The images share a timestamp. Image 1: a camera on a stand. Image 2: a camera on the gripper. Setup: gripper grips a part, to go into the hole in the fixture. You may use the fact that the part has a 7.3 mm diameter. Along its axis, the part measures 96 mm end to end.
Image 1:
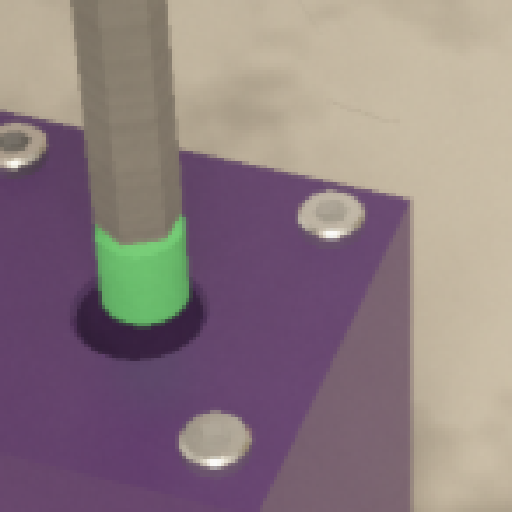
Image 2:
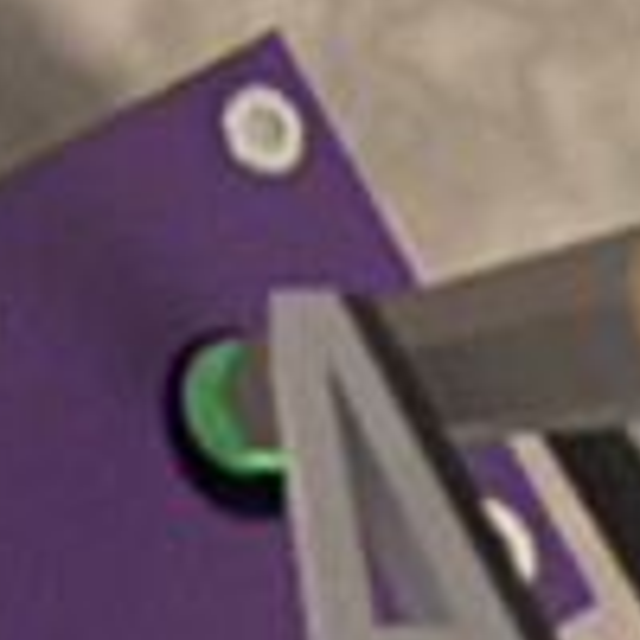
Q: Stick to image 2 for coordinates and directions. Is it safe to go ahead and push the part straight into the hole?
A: Yes. It's lined up and straight, so guide it straight in.
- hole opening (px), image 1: (139, 311)
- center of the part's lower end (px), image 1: (146, 301)
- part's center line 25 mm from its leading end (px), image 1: (125, 70)
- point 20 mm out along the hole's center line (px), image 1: (122, 128)
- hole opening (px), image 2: (239, 424)
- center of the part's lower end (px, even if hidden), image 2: (233, 406)
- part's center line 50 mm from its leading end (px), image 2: (451, 363)
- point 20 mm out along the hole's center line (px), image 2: (313, 411)
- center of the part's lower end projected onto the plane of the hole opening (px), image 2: (233, 406)
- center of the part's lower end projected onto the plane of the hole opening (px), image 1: (146, 303)
